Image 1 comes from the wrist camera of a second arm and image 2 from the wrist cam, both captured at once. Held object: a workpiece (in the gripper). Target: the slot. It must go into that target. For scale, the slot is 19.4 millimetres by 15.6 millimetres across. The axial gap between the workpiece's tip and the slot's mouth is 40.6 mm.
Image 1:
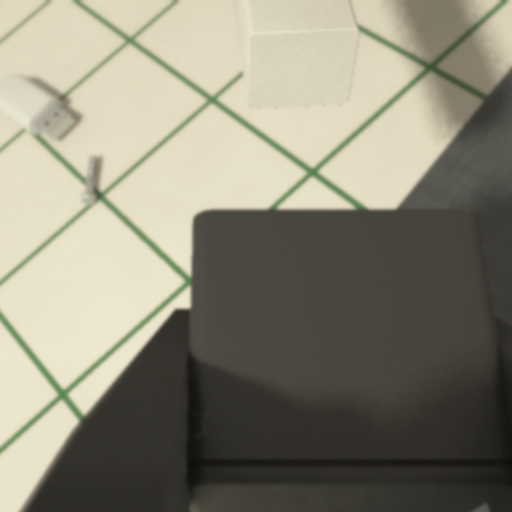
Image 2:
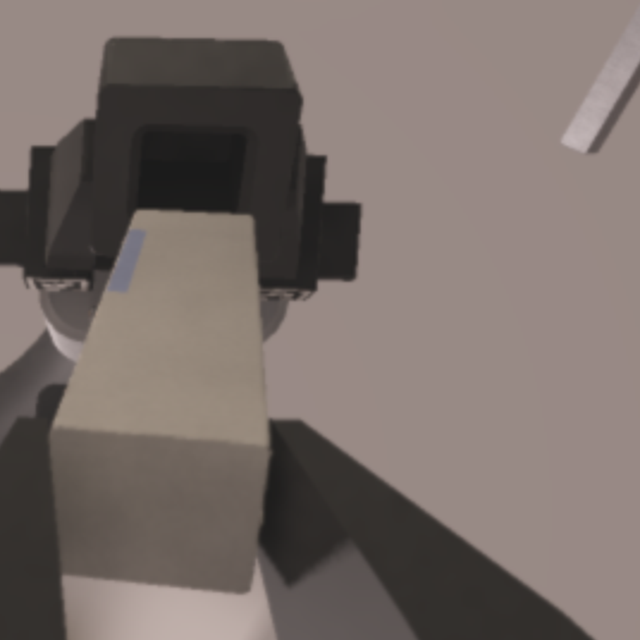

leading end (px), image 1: (301, 70)
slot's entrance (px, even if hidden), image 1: (321, 273)
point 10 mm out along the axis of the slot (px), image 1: (318, 216)
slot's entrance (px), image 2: (190, 177)
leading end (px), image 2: (189, 259)
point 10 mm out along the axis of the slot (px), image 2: (192, 197)
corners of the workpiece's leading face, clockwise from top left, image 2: (134, 209), (254, 215), (243, 307), (128, 300)
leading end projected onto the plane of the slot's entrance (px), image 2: (184, 169)
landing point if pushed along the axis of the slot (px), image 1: (311, 278)
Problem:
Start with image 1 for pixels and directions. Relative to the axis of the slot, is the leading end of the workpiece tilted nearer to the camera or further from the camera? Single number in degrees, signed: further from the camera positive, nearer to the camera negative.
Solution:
-9
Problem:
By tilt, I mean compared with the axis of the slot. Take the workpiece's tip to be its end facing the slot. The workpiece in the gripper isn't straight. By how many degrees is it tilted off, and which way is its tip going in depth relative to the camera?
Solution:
9°, tip toward the camera
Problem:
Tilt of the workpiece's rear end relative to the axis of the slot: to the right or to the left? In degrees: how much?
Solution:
left, 6 deg
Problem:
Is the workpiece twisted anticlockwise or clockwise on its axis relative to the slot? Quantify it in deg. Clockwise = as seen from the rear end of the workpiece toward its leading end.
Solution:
anticlockwise, 1 deg
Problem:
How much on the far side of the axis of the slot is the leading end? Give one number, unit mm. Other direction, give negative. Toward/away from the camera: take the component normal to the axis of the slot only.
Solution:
1.3
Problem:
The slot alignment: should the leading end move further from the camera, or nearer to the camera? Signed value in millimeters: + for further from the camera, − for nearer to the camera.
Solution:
-1.3
